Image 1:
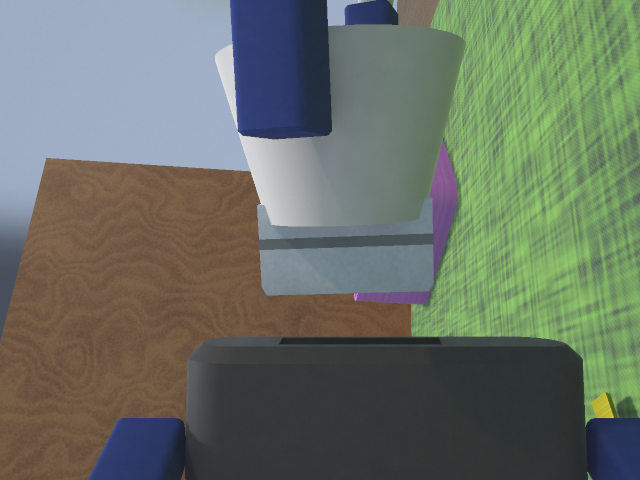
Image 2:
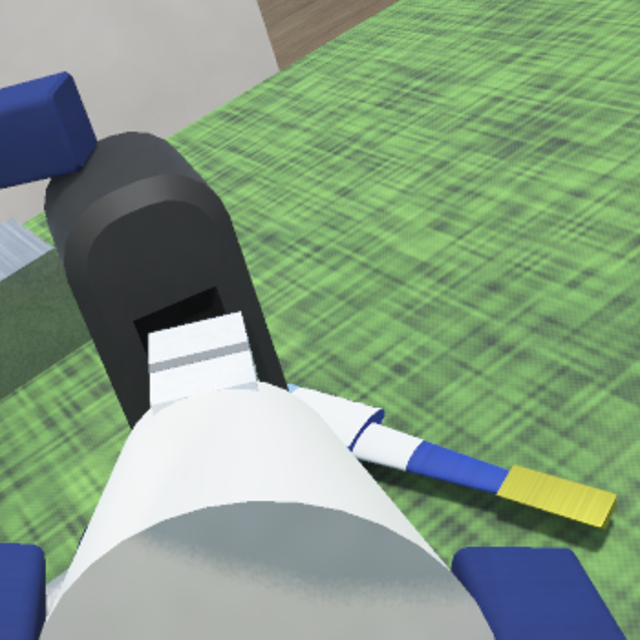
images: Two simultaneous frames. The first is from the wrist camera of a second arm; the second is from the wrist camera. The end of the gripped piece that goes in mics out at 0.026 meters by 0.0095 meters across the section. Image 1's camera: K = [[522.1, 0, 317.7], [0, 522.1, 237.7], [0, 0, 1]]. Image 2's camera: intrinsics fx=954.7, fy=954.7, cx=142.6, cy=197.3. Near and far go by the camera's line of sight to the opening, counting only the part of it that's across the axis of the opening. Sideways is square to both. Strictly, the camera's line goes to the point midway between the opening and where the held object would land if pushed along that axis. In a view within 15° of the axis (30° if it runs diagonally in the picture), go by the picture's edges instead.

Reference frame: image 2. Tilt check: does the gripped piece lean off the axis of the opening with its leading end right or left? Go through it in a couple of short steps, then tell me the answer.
Leading end at x=223, y=422
20 mm back along its center line: x=243, y=556
If it were straight, that would be at x=291, y=548
The difference has a component of 46.3 px left
At about 11.62 px/mm, that's 46.3 / 11.62 = 4.0 mm
Its rear end leans asin(4.0 / 20) = 12° that way, so its leading end points right
Answer: Right
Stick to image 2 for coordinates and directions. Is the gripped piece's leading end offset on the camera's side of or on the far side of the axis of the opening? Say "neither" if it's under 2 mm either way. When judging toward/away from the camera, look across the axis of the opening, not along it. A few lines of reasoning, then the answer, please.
Image 2: leading end at x=223, y=422, opening at x=210, y=397
Image 1: leading end at x=347, y=287, opening at x=363, y=340
Let g be the gap along the axis, d the offset away from image 2's camera, and s the offset to the right in image 2
s ≈ -0.1 mm
In image 2 it looks 2.9 mm out along the axis: 0.58 g + 0.82 d = 2.9
In image 1 it looks 8.5 mm out along the axis: 0.99 g + 0.02 d + 0.1 s = 8.5
Solving: g = 8.6 mm, d = -2.6 mm
Answer: Camera's side
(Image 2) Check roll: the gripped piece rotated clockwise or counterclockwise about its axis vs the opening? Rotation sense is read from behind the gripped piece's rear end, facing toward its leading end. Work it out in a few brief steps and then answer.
Across its leading end, its midline runs from x=181, y=431 to x=264, y=412
Matched to the opening, that would run from x=182, y=434 to x=264, y=410
So it's rolled about 4° clockwise
Answer: Clockwise
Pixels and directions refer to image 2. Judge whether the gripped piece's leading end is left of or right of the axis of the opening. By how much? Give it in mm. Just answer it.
Left, 0.1 mm
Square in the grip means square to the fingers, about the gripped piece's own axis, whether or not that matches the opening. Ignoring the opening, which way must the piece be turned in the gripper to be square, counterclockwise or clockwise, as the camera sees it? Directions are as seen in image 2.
It must be turned clockwise in the gripper.
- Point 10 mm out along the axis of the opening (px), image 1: x=363, y=278
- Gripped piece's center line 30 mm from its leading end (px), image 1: x=340, y=95
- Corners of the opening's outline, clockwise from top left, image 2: x=132, y=321, x=215, y=285, x=280, y=467, x=205, y=500
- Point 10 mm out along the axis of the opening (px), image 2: x=237, y=447
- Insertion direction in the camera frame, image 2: [-0.22, -0.33, 0.92]
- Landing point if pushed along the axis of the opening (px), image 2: x=201, y=381
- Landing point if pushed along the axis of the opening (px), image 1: x=347, y=341
